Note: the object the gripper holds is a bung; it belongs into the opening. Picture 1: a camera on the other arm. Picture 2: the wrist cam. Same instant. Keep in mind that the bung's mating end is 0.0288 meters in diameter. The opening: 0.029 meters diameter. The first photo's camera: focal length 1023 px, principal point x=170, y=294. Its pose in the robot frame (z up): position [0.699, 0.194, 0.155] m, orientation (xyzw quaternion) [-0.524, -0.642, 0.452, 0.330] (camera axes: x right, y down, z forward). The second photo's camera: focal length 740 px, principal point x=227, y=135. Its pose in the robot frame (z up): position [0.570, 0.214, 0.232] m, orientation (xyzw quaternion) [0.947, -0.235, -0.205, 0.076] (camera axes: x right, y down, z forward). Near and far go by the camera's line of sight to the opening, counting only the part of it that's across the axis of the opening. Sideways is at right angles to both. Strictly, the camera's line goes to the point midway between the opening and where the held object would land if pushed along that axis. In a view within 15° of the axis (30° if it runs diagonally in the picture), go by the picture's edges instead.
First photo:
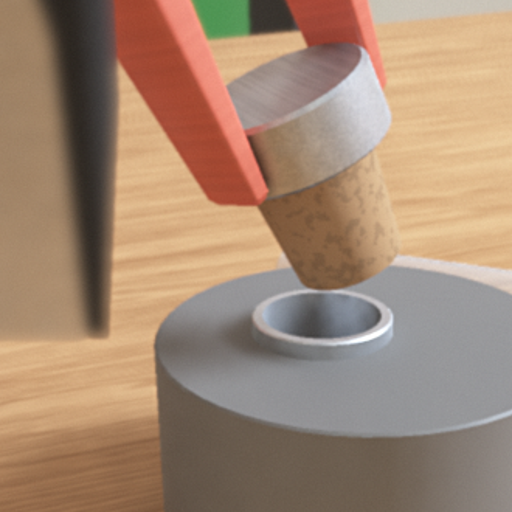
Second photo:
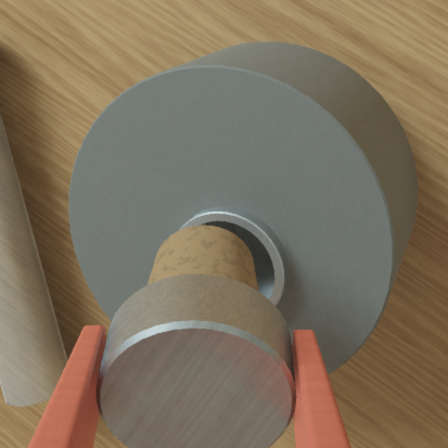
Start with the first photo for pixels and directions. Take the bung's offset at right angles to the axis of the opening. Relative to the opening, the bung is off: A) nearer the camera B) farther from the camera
A
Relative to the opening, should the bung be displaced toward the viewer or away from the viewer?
Away from the viewer
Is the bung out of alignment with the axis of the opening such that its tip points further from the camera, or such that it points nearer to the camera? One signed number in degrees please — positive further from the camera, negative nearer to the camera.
10
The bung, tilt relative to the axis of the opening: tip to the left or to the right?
Right
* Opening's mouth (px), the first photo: x=321, y=314
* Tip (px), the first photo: x=349, y=258
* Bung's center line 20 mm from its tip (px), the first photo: x=318, y=186
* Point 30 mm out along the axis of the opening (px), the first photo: x=322, y=196
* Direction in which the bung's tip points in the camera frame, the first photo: [0.42, 0.80, 0.44]
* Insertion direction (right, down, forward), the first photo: [0.05, 0.93, 0.37]
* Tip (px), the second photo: x=204, y=266
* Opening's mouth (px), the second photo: x=224, y=270
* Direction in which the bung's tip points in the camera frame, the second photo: [0.01, -0.44, 0.90]
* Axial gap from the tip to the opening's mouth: 17 mm
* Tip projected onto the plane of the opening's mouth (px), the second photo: x=227, y=242
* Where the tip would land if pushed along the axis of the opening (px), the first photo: x=348, y=323
